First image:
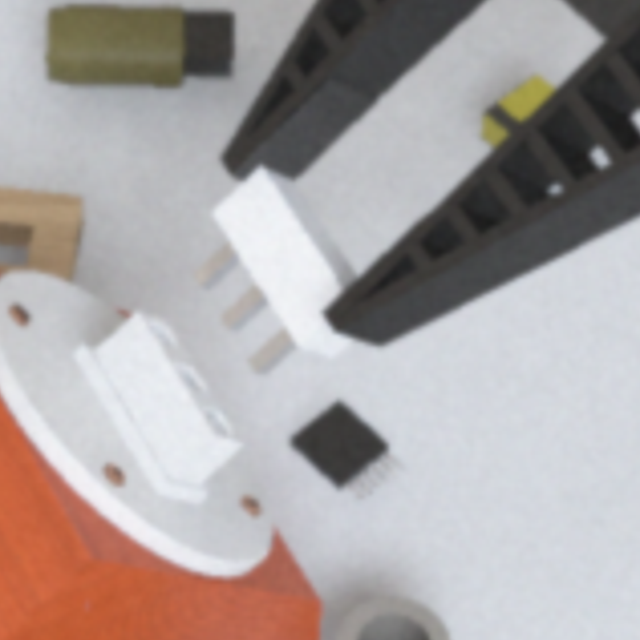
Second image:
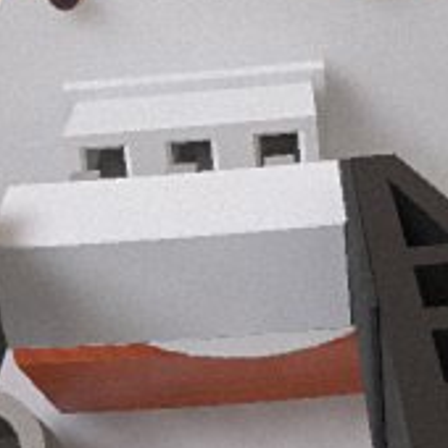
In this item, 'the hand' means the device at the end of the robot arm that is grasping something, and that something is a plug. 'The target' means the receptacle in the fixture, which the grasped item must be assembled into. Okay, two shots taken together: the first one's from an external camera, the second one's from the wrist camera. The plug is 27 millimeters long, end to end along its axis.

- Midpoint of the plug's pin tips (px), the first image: (228, 324)
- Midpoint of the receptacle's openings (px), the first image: (190, 376)
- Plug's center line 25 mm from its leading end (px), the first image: (314, 245)
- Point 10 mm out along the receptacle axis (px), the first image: (223, 345)
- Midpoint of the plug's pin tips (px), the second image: (183, 177)
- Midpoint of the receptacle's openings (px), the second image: (192, 162)
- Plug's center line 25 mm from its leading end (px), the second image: (170, 280)
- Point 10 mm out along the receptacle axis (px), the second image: (189, 192)
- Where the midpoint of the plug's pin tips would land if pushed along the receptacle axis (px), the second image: (189, 130)
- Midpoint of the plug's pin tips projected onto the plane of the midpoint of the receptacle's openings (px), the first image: (177, 372)

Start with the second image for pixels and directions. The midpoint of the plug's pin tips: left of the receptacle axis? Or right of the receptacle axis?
Left

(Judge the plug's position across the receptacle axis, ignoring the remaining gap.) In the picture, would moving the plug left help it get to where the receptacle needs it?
No

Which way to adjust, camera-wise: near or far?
Far.

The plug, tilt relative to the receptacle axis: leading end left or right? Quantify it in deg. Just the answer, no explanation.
0°

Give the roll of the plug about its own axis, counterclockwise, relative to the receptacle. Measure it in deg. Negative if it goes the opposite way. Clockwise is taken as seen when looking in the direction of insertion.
0
